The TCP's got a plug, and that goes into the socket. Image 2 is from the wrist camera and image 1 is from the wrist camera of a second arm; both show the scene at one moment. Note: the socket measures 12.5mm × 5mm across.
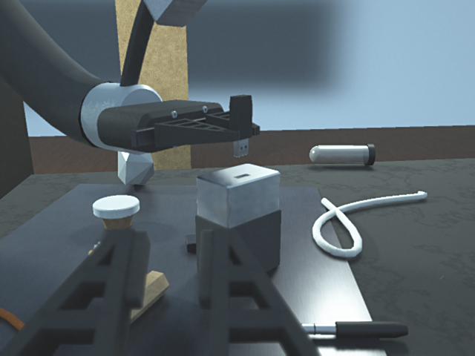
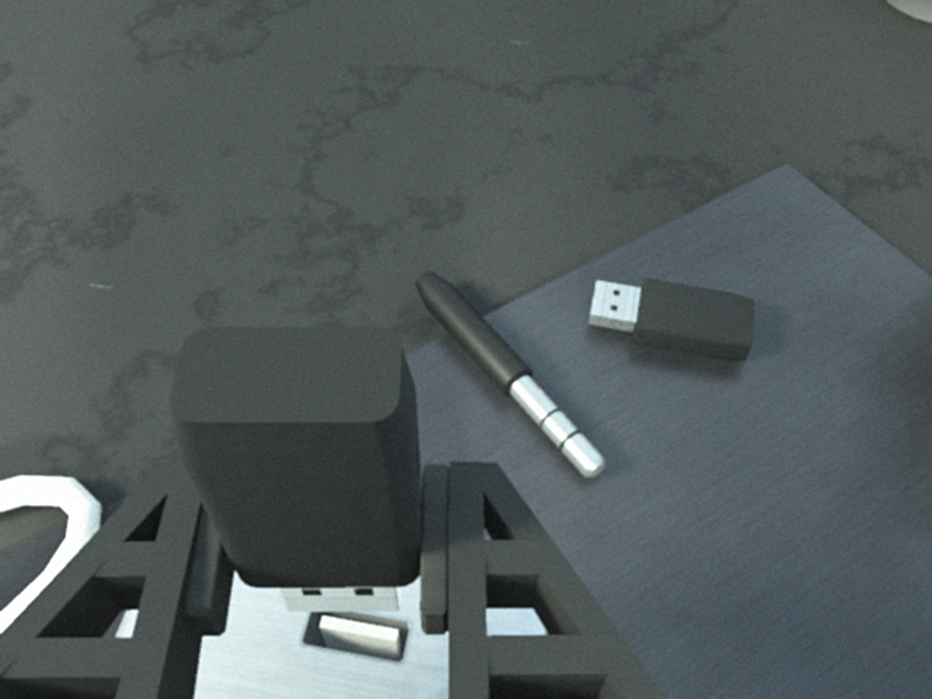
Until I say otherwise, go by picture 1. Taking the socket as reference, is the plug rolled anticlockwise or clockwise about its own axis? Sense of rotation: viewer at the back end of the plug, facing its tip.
Anticlockwise
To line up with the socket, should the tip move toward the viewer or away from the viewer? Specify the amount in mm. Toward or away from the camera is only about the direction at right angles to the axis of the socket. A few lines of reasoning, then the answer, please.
Picture 1: tip at (241, 155), socket at (242, 176)
Picture 2: tip at (345, 592), socket at (356, 633)
Let g be the gap along the axis, d the offset away from picture 1's camera, and s the offset to the right in picture 1
s ≈ -0.8 mm
In picture 1 it looks 14.8 mm out along the axis: 0.96 g + 0.28 d = 14.8
In picture 2 it looks -0.1 mm across the axis (right is positive): -0.95 d - 0.3 s = -0.1
Solving: g = 15.3 mm, d = 0.4 mm
So: 0.4 mm toward
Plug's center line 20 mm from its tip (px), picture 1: (241, 126)
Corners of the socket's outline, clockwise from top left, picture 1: (233, 177), (245, 173), (250, 175), (238, 178)
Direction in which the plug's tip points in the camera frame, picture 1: [0.00, 0.96, 0.28]
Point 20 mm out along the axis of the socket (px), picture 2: (339, 567)
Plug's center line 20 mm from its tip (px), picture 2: (323, 507)
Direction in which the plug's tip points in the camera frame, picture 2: [-0.01, 0.60, 0.80]
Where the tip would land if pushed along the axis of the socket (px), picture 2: (357, 639)
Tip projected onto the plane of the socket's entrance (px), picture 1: (241, 176)
